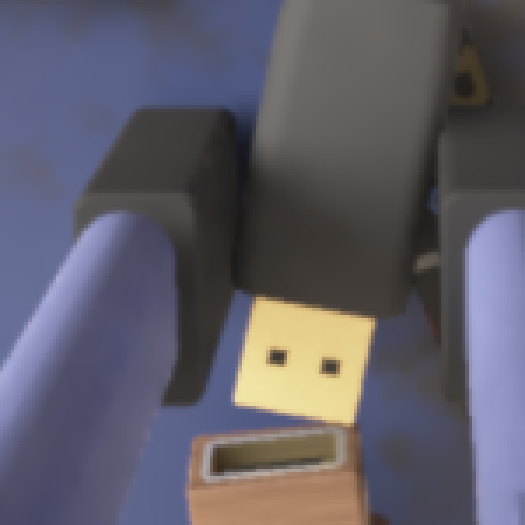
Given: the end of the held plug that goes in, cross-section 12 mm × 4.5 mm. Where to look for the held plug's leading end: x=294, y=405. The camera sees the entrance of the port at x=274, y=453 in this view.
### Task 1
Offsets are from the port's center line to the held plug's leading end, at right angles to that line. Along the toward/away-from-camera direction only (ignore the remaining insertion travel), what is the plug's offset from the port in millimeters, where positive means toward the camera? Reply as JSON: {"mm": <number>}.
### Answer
{"mm": -1.9}
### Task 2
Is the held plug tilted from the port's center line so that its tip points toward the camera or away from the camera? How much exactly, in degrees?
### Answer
toward, 6°
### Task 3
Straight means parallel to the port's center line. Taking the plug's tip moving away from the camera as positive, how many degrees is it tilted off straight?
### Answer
-6°
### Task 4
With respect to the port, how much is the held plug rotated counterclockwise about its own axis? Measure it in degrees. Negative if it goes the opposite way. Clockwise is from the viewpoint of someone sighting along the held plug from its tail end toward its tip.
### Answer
-2
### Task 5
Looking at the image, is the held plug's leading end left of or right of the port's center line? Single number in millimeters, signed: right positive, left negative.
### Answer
+2.6
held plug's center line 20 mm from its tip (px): x=332, y=217
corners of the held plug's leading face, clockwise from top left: x=237, y=384, x=353, y=406, x=352, y=427, x=232, y=404
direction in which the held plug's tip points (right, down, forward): [-0.20, 0.97, 0.16]
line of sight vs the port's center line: 55°
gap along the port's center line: 3.8 mm
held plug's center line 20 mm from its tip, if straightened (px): x=269, y=226
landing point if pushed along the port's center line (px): x=298, y=438
